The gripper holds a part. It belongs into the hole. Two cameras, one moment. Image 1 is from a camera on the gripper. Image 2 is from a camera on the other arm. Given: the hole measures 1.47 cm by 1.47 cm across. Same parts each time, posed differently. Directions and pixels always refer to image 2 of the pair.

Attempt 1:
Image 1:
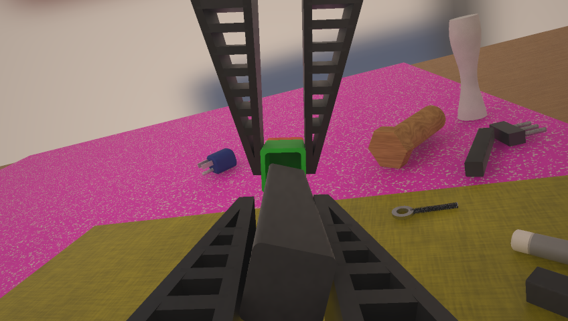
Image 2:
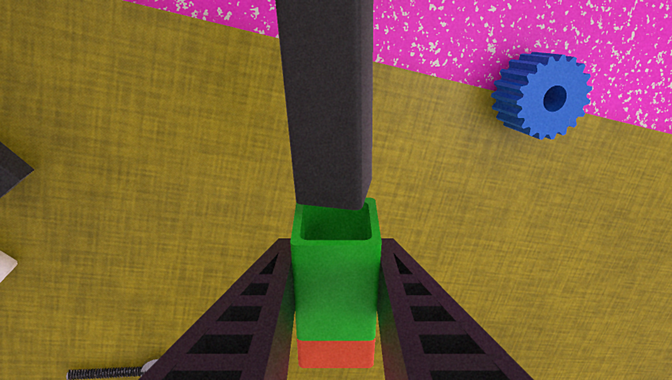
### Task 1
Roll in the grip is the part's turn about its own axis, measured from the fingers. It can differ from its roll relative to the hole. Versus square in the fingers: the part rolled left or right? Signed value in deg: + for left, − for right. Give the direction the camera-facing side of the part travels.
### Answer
14
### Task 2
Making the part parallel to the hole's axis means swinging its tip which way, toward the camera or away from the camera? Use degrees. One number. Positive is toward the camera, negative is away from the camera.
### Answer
2
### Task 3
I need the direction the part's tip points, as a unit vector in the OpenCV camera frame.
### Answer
[0.04, 0.84, 0.53]

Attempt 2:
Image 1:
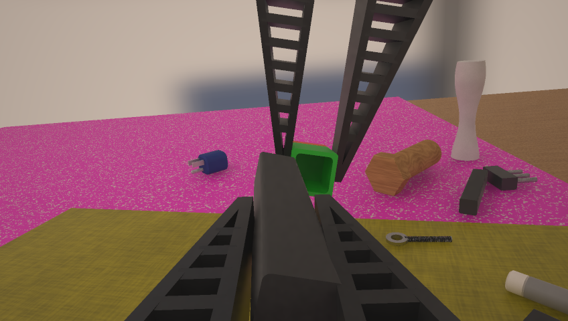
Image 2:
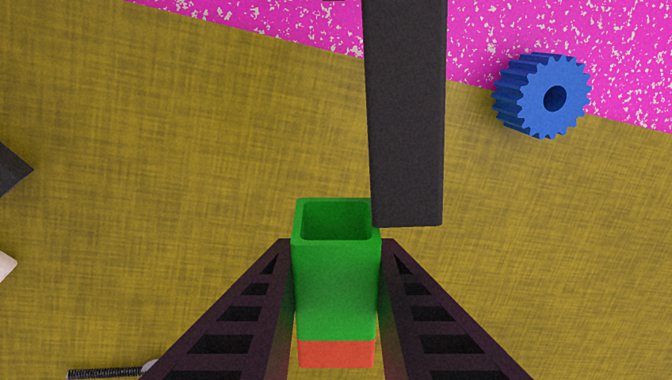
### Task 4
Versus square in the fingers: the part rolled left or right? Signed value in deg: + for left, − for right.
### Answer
13
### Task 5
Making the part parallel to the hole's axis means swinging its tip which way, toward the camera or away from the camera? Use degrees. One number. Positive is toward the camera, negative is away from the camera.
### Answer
-6
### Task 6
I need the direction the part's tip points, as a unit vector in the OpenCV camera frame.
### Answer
[0.08, 0.91, 0.40]
